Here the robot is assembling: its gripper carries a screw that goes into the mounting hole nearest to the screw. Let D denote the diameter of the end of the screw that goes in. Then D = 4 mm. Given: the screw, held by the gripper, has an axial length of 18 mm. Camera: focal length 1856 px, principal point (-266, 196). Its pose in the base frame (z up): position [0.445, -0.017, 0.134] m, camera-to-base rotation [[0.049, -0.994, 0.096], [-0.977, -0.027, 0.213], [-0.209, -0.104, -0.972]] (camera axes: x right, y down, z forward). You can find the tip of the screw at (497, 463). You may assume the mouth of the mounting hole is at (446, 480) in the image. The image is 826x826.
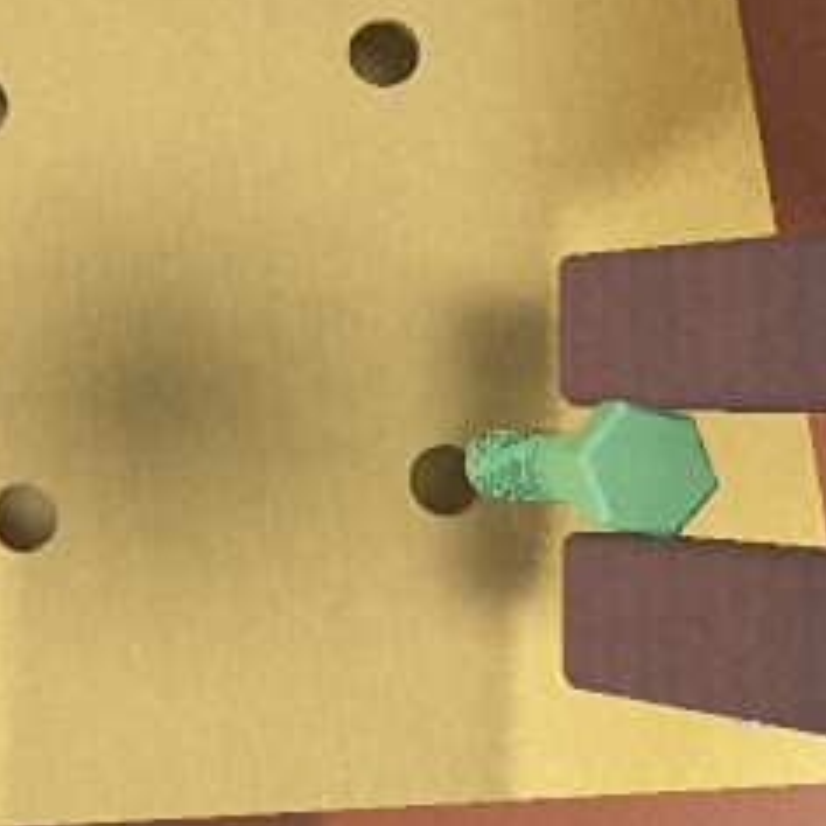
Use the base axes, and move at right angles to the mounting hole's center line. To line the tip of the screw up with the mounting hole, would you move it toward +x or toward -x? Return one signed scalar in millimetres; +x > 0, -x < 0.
-1.3

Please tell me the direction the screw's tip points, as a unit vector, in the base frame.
[-0.03, 0.22, -0.98]

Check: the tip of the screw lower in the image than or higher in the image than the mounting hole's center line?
Higher

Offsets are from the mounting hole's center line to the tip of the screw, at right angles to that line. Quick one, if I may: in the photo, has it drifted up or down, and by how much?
Up, 1.2 mm

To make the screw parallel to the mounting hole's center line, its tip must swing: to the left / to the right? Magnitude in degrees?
Right, 13°

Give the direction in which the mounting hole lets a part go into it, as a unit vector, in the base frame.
[0.00, 0.00, -1.00]

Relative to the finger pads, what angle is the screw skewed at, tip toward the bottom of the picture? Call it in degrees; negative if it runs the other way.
0

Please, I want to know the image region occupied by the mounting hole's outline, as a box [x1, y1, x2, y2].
[408, 444, 484, 517]

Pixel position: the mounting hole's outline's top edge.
(445, 444)

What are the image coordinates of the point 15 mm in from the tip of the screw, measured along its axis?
(619, 468)

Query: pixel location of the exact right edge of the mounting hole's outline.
(484, 481)

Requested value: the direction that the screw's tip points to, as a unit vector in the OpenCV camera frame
[-0.01, 0.13, 0.99]

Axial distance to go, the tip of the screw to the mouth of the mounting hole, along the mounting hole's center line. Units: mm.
Unclear from nearly end-on: probably 0 to 13 mm. A side view would help.

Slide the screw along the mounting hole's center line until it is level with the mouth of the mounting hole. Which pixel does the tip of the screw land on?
(485, 461)

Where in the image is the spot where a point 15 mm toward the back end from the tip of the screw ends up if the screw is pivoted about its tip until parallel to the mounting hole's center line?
(552, 474)

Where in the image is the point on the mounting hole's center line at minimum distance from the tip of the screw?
(456, 483)

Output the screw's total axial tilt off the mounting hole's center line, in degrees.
13°
